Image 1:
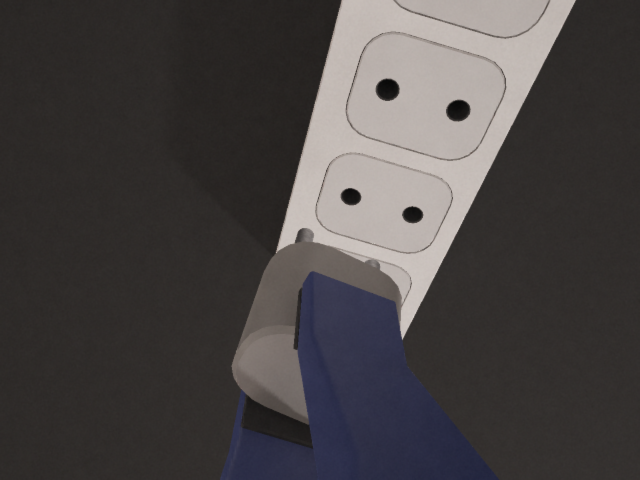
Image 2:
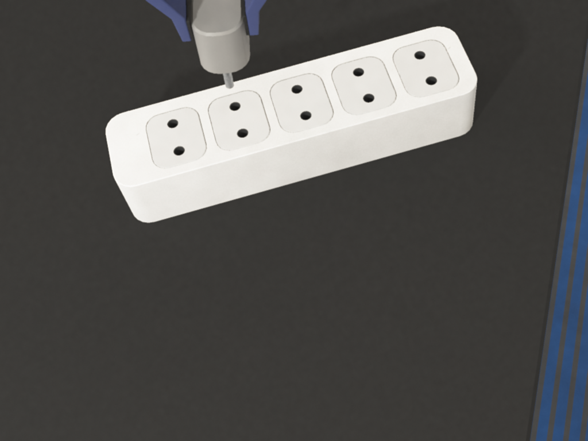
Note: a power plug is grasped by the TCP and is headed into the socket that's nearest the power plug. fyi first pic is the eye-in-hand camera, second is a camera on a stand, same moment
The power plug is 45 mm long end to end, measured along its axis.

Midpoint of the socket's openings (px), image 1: (381, 205)
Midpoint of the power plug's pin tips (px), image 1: (339, 249)
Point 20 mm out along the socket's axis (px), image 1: (376, 248)
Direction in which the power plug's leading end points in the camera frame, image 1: [0.15, -0.58, 0.80]
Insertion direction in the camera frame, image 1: [0.16, -0.61, 0.77]
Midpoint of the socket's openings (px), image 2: (238, 119)
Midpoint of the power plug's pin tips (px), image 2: (229, 72)
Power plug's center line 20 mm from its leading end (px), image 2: (224, 45)
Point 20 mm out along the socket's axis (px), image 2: (232, 96)
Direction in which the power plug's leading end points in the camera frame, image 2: [0.07, 0.52, 0.85]
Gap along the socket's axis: 27.3 mm
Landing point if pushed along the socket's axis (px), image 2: (238, 104)
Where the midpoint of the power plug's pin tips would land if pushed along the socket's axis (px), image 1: (351, 190)
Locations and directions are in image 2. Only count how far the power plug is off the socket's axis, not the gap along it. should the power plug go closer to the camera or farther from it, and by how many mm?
closer to the camera, 10.0 mm
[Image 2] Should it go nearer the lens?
Yes
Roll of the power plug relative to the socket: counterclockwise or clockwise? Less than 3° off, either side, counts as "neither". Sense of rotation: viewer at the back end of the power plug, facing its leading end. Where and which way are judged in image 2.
Clockwise
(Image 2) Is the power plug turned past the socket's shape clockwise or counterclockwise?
clockwise
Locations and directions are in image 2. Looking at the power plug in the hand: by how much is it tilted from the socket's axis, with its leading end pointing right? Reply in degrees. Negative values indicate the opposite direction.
-2
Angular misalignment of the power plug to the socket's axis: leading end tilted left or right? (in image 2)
Left
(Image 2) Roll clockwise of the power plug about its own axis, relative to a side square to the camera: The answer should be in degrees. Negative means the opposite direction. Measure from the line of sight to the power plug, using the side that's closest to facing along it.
8
